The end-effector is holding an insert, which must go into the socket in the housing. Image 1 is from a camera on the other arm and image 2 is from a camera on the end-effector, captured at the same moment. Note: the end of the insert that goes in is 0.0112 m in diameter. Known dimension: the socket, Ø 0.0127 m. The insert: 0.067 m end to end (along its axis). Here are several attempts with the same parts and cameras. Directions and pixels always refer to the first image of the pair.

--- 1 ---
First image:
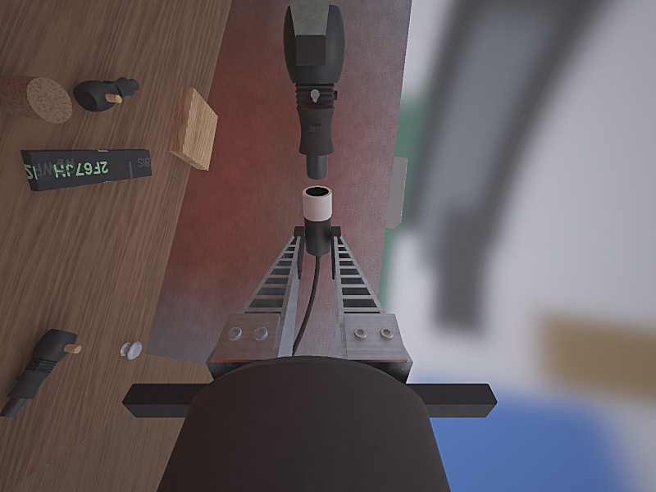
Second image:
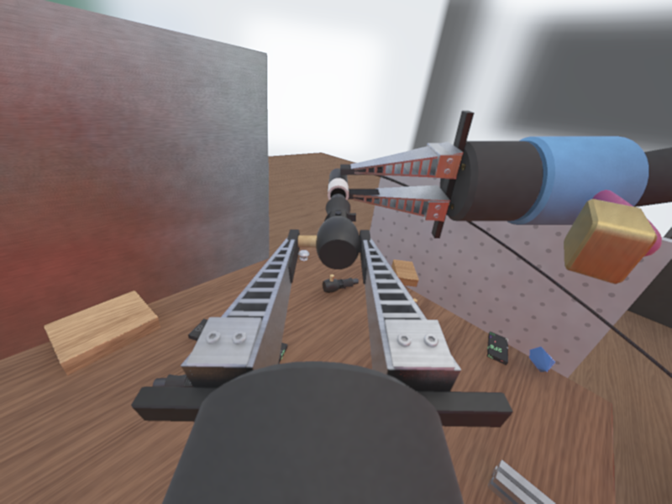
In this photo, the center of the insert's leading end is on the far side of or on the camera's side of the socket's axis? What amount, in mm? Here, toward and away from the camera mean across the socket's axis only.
0.0 mm
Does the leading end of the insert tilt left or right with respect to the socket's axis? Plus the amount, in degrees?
0.0°
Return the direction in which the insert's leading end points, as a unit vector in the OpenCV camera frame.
[0.00, 0.83, 0.56]
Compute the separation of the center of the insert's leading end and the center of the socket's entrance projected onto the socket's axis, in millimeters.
8.7

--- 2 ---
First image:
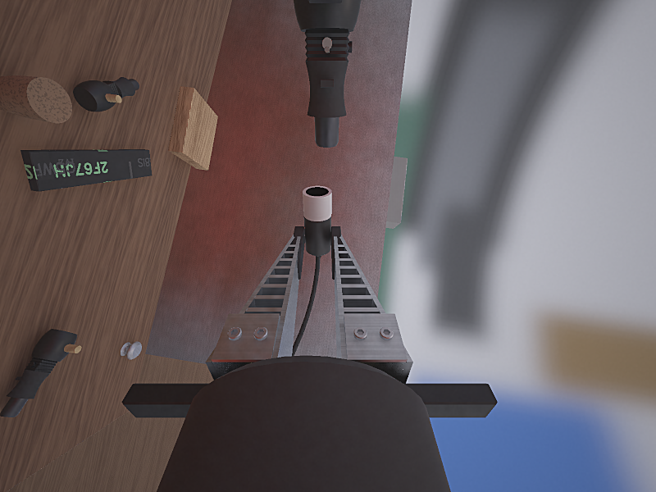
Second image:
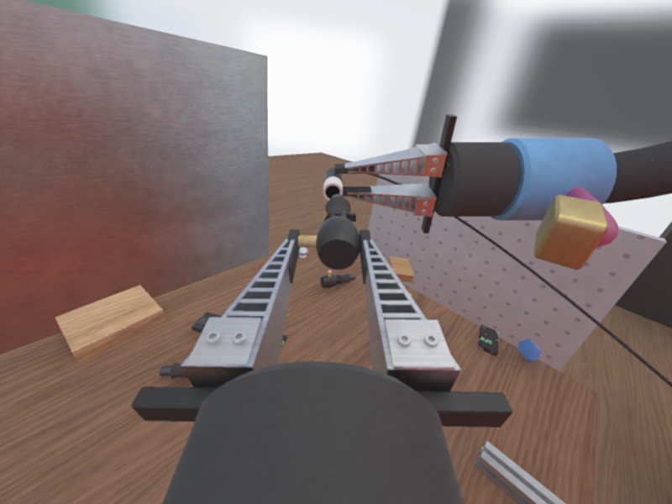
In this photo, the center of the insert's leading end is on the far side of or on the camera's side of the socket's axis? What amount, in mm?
4.6 mm to the camera's side
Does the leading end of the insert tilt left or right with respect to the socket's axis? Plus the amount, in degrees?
0.0°
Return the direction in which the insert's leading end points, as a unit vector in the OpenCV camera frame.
[0.00, 0.83, 0.56]
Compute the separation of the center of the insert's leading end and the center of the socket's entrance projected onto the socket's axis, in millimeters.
26.0
